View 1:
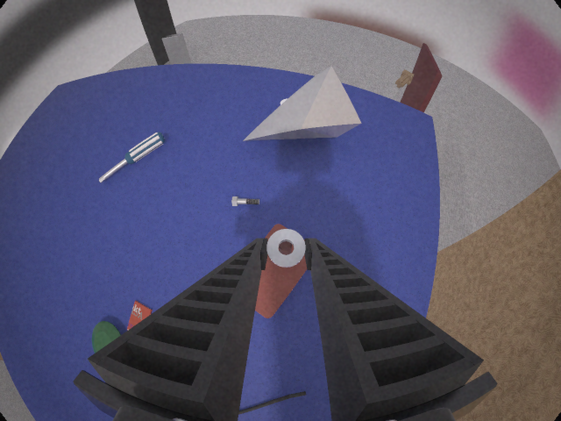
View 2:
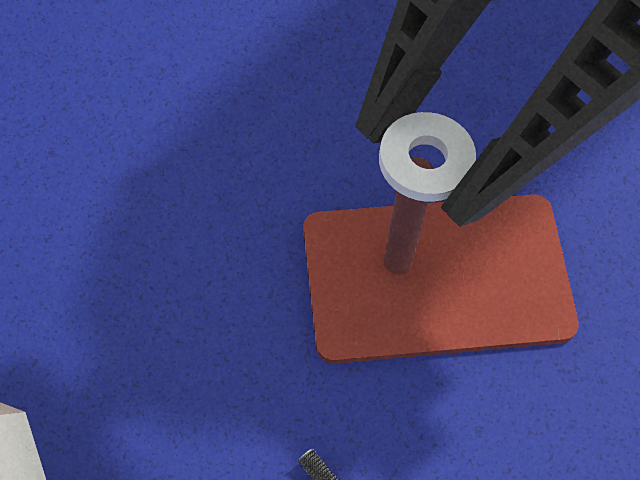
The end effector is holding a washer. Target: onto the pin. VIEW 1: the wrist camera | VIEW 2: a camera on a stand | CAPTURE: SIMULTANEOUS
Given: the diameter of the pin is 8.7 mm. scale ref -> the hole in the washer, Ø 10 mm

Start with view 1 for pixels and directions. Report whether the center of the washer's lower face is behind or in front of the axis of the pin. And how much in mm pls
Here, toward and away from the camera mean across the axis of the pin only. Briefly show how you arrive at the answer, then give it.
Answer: View 1: leading end at (286, 248), pin at (285, 244)
View 2: leading end at (425, 160), pin at (418, 170)
Let g be the gap along the axis, d the offset away from view 1's camera, and s the offset to the right in view 1
s ≈ 0.5 mm
In view 1 it looks -3.0 mm out along the axis: 0.29 g + 0.96 d - 0.01 s = -3.0
In view 2 it looks 2.8 mm out along the axis: 0.51 g - 0.7 d + 0.49 s = 2.8
Solving: g = 0.5 mm, d = -3.3 mm
Answer: 3.3 mm in front
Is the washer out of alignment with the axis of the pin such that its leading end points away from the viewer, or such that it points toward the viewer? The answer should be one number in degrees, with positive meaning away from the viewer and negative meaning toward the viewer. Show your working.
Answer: Leading end at (286, 248)
10 mm back along its center line: (286, 244)
If it were straight, that would be at (286, 244)
The difference has a component of 0.5 px toward the viewer
At about 1.6 px/mm, that's 0.5 / 1.6 = 0.3 mm
Its back end leans asin(0.3 / 10) = 2° that way, so its leading end points away from the viewer
Answer: 2
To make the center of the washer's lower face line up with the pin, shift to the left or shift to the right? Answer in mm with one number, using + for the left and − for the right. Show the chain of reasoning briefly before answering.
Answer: Leading end at (286, 248), pin at (285, 244)
Gap along the axis ≈ 0.5 mm
Pushed straight on, it lands at (286, 249)
Its miss has a component of 0.8 px to the right
Scale that way ≈ 1.55 px/mm
Offset = 0.8 / 1.55 = 0.5 mm
Answer: 0.5
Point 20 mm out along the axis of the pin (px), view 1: (285, 233)
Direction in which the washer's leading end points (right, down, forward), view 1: [0.03, 0.41, 0.91]
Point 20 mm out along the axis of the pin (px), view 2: (427, 128)
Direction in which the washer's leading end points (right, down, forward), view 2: [-0.05, 0.47, 0.88]
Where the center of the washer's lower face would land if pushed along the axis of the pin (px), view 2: (425, 161)
